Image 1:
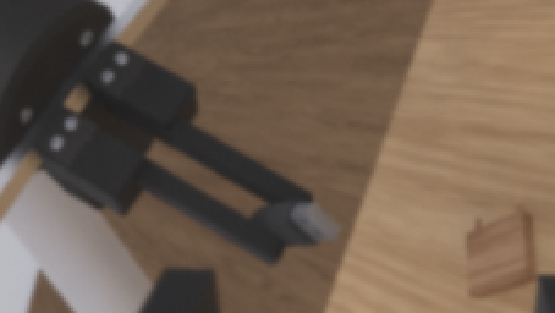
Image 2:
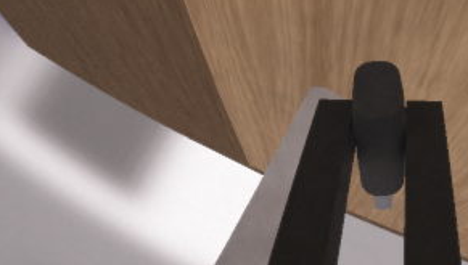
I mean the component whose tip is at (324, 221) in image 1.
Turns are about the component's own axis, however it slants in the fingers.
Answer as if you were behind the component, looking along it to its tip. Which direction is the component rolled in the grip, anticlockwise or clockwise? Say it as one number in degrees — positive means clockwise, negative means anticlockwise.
-5

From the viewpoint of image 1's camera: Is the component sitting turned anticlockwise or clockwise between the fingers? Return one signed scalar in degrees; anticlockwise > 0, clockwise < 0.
-5

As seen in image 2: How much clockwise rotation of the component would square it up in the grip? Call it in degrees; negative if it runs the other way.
5
